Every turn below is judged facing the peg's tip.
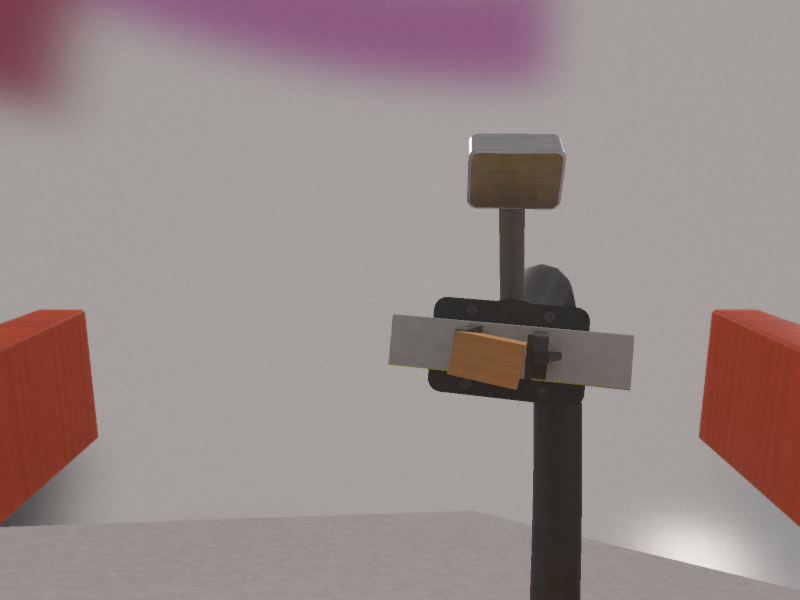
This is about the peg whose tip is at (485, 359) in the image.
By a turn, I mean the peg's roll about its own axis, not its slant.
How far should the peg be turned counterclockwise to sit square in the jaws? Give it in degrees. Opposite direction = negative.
7
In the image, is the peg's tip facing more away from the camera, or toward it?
toward
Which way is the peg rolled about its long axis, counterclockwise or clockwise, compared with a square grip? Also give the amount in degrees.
clockwise, 7°
